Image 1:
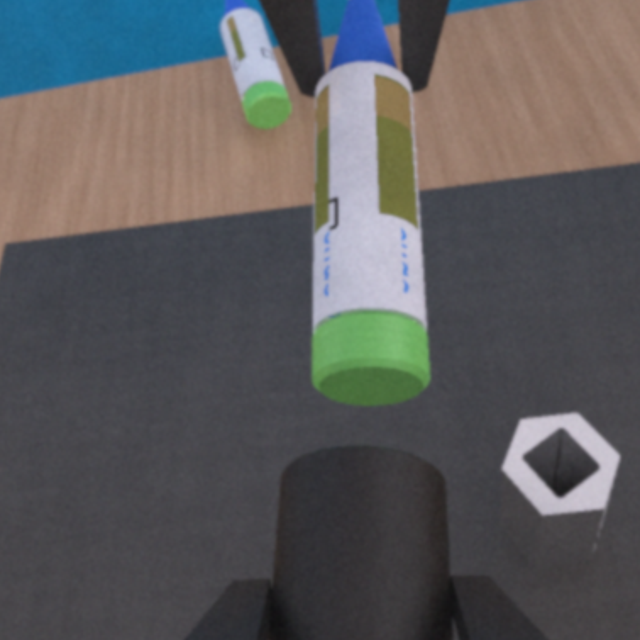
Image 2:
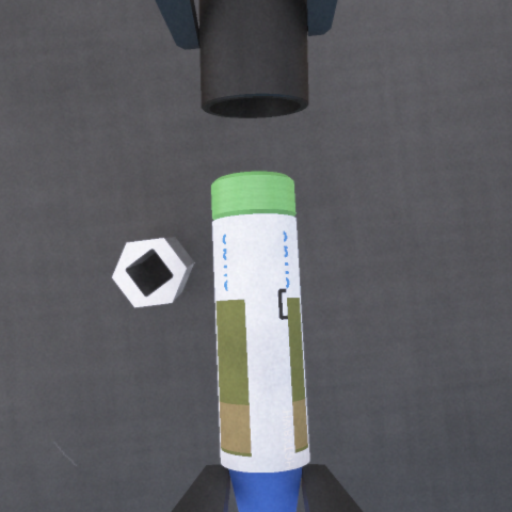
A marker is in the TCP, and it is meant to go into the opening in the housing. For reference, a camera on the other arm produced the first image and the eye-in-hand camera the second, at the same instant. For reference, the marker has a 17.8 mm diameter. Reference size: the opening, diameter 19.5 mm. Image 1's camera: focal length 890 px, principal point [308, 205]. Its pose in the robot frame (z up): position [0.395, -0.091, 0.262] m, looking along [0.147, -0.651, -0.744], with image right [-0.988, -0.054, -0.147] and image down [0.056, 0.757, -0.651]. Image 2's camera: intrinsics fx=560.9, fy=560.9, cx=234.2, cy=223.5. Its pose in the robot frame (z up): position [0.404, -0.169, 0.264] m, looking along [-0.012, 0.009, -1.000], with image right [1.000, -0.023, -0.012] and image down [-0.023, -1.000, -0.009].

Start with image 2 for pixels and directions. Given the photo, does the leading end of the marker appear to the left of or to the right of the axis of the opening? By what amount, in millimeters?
left, 0.9 mm
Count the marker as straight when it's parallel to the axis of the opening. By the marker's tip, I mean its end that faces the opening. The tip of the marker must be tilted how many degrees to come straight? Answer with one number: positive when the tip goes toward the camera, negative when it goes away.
+8°
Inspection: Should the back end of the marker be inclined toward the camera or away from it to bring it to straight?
The back end should be inclined 8° away from the camera.
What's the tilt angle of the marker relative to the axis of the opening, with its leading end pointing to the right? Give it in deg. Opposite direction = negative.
-1
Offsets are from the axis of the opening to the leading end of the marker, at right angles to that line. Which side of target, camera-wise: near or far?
Far.
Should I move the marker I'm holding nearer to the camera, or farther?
I should move it nearer.
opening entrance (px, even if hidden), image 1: [362, 481]
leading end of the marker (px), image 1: [370, 387]
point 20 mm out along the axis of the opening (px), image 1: [364, 357]
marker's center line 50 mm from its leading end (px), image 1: [364, 124]
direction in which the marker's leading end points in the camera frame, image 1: [-0.01, 0.84, -0.54]
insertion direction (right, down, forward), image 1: [-0.05, 0.75, -0.65]
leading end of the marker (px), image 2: [252, 180]
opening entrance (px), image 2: [254, 108]
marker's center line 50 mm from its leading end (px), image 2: [263, 422]
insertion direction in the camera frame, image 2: [-0.02, -1.00, 0.01]
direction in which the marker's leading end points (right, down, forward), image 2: [-0.04, -0.99, 0.15]
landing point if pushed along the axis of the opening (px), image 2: [250, 109]
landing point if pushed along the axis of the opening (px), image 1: [370, 484]
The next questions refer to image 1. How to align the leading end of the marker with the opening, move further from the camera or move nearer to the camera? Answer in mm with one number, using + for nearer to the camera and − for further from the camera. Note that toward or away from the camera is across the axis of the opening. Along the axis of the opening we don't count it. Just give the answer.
0.8
